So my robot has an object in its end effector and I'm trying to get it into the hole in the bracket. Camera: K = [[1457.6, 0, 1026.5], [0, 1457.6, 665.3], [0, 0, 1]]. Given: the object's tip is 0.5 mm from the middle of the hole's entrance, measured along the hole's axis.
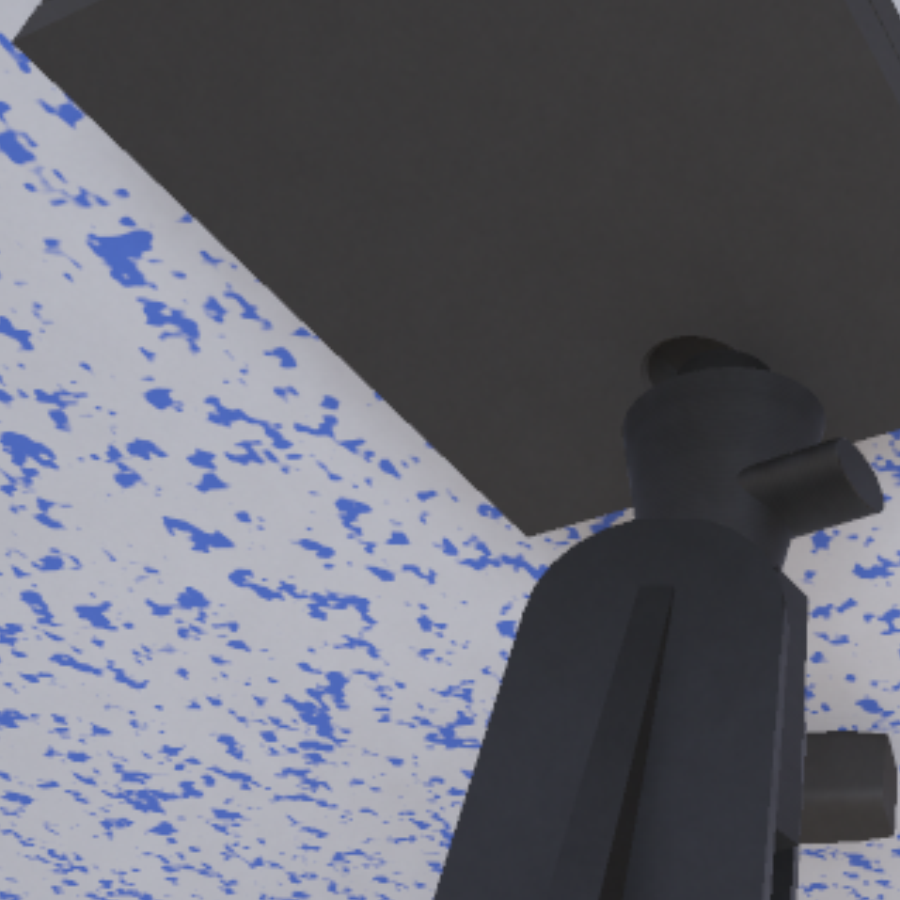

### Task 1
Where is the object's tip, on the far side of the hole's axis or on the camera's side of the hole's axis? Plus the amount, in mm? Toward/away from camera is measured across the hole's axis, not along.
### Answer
1 mm to the camera's side

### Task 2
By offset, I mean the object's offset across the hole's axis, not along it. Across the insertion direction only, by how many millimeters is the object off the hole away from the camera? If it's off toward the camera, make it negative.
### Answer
-1 mm

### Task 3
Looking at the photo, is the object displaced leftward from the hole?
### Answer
No

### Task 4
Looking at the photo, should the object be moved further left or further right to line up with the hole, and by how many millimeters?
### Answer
Further left, 3 mm

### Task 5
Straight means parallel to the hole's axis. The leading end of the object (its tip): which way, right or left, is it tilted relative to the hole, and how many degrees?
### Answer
Left, 4°

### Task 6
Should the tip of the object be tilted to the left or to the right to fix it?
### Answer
The tip should be tilted to the right.

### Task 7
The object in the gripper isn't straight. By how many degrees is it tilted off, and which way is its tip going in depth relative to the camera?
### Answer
2°, tip toward the camera

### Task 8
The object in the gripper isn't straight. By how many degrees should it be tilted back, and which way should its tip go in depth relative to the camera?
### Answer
2°, tip away from the camera
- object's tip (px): (727, 383)
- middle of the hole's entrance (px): (699, 380)
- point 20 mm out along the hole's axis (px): (672, 527)
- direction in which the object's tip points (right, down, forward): [-0.05, -0.85, 0.53]
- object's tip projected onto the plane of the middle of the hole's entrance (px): (728, 379)
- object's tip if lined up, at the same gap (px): (699, 384)
